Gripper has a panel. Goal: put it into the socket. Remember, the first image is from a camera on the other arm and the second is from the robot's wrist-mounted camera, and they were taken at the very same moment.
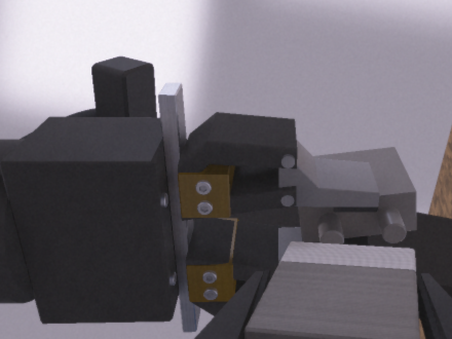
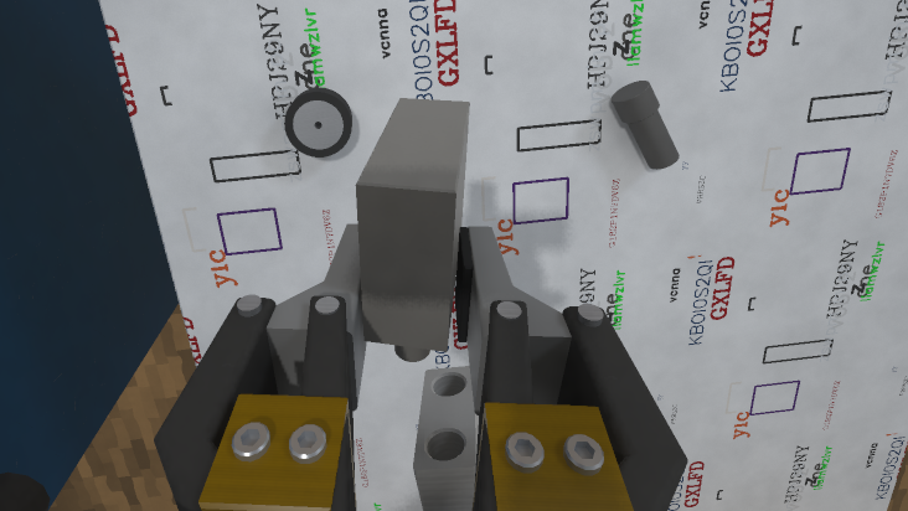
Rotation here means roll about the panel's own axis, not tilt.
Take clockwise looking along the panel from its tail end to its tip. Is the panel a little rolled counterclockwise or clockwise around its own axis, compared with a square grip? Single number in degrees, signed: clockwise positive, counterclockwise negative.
+7.5

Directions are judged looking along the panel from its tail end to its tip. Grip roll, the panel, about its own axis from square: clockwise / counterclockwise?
Clockwise

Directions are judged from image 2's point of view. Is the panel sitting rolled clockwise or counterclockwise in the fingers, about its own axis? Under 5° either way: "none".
Clockwise

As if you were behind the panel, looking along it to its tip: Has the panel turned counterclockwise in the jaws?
No
